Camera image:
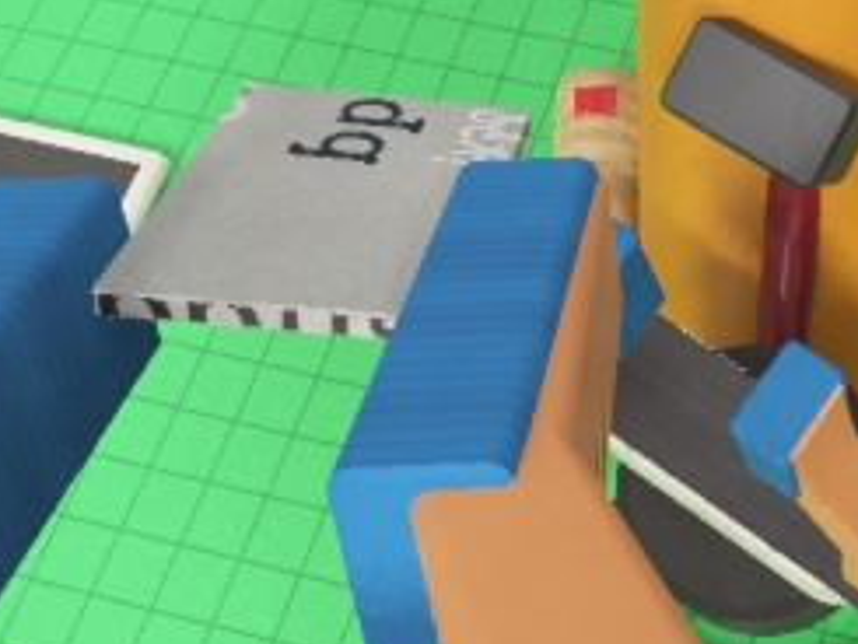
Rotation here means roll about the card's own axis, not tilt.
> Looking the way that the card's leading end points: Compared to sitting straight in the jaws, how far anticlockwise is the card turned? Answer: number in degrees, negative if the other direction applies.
-9
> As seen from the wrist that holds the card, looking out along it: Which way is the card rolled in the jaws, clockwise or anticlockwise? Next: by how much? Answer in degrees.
clockwise, 9 degrees
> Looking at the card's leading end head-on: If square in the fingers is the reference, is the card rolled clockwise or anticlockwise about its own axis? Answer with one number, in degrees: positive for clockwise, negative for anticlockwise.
-9
